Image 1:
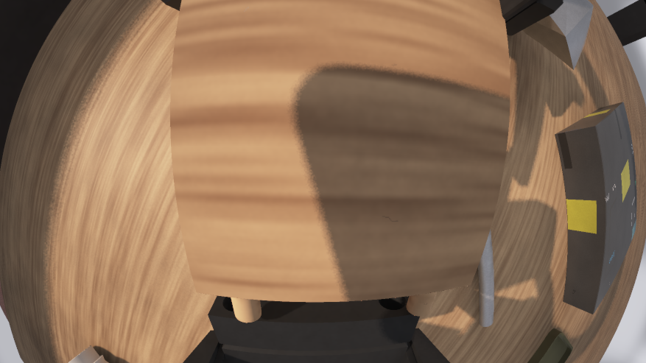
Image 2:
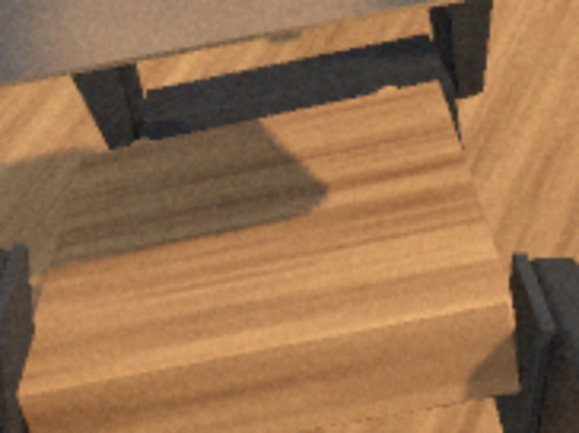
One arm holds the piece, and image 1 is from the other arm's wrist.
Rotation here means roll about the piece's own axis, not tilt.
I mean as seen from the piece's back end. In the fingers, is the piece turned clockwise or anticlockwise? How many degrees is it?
Anticlockwise, 13.7 degrees

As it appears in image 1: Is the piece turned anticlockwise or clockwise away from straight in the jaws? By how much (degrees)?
Anticlockwise, 13.7 degrees

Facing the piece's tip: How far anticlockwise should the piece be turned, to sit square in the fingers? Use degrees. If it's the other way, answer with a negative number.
13.7

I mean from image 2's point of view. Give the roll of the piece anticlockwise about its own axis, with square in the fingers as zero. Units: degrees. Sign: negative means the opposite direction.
13.7
